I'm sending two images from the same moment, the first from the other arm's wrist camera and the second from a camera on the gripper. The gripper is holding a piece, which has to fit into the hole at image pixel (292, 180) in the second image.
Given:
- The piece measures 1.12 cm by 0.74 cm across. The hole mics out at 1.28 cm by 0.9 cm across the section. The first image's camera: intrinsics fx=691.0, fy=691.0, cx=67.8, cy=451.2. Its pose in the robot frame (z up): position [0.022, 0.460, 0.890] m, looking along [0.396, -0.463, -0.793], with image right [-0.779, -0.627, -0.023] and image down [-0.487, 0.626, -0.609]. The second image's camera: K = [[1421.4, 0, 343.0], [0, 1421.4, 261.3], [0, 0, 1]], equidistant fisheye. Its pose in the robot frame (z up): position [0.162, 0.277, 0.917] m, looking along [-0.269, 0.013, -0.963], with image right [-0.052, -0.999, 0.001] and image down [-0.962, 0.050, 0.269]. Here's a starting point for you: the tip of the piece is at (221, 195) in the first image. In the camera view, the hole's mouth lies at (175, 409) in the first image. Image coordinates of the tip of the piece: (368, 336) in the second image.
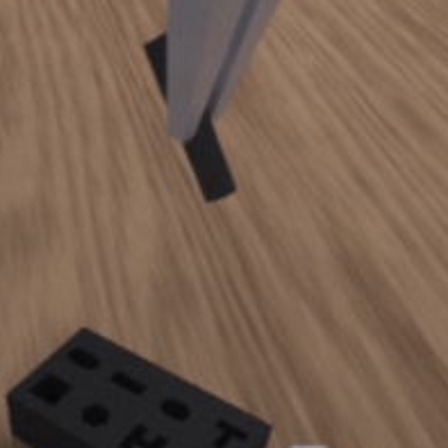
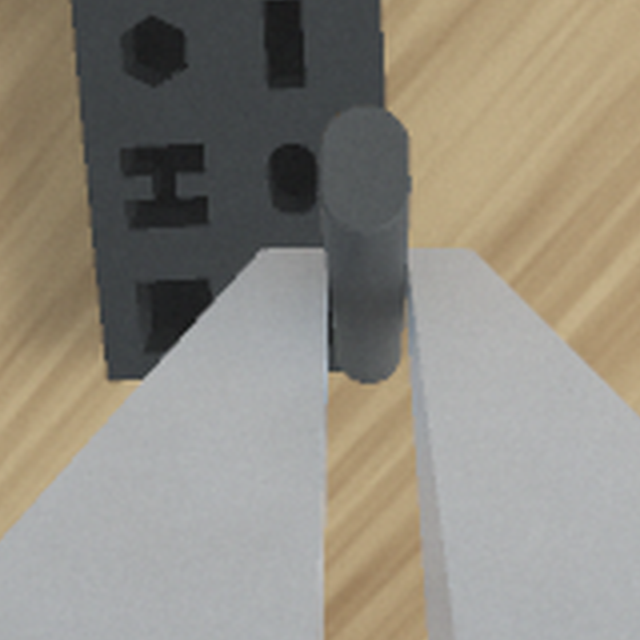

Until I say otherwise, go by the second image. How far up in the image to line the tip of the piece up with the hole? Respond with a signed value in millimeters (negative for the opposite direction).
-1.8

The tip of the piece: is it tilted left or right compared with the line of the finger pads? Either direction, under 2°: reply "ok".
ok

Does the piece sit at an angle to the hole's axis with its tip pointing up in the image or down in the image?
Down

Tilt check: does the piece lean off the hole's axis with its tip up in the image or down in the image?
Down

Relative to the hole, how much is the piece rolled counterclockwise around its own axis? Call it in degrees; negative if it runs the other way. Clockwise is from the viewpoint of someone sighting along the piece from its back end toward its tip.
-3
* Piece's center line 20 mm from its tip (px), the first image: (197, 134)
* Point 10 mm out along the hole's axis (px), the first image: (177, 392)
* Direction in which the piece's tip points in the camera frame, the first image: [0.46, 0.78, 0.42]
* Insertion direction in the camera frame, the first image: [0.02, 0.61, 0.79]
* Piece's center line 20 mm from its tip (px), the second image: (367, 280)
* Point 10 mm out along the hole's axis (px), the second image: (290, 192)
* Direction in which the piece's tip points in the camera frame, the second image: [0.02, 0.33, 0.94]
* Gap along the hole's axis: 91.2 mm
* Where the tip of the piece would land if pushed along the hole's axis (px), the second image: (359, 169)
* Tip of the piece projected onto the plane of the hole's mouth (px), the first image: (188, 391)

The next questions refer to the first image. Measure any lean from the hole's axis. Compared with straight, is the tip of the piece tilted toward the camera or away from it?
The tip is tilted 18° toward the camera.

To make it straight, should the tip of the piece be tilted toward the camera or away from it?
The tip should be tilted 18° away from the camera.
